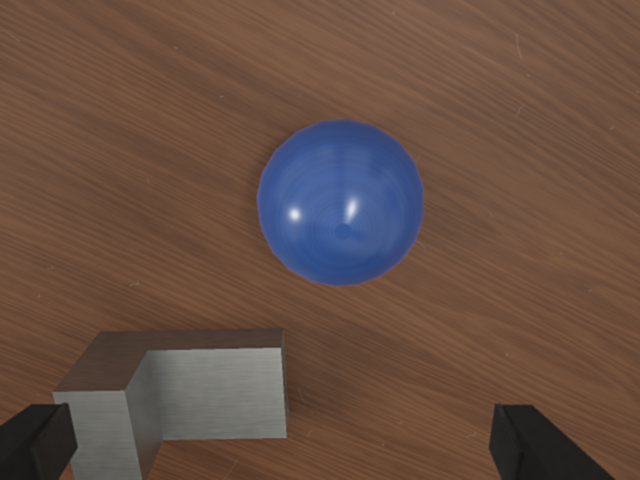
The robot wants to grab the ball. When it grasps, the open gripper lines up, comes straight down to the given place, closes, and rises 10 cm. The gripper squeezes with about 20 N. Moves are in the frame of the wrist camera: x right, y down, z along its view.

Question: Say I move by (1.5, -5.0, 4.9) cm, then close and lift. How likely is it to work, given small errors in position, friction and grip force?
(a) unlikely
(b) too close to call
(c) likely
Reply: c

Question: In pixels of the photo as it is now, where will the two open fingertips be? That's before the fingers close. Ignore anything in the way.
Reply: (190, 221) and (487, 221)

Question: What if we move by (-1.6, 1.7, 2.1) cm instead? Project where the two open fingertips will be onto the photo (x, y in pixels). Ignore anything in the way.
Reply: (53, 457) and (409, 458)

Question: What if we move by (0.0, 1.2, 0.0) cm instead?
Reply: (74, 474) and (491, 475)

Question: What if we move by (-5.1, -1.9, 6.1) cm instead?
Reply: (13, 311) and (290, 311)
